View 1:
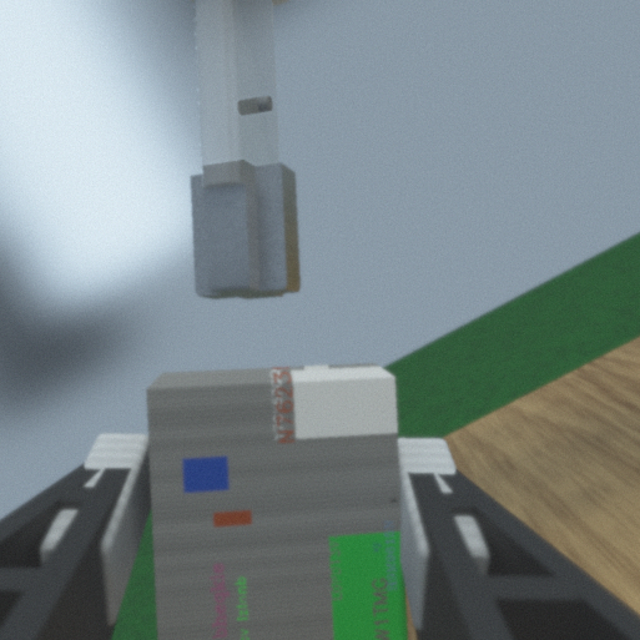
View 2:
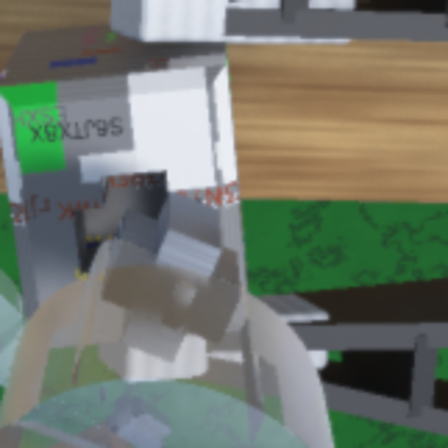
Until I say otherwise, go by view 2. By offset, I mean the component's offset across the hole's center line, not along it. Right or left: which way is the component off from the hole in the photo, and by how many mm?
Right, 3.7 mm

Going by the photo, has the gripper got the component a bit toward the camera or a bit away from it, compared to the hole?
A bit toward the camera, 1.5 mm.

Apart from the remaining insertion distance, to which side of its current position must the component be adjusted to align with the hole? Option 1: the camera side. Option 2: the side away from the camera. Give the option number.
2

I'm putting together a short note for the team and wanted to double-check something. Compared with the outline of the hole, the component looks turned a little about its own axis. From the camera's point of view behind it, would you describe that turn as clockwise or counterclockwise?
Clockwise

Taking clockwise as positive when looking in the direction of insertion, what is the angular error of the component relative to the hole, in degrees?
27.9°
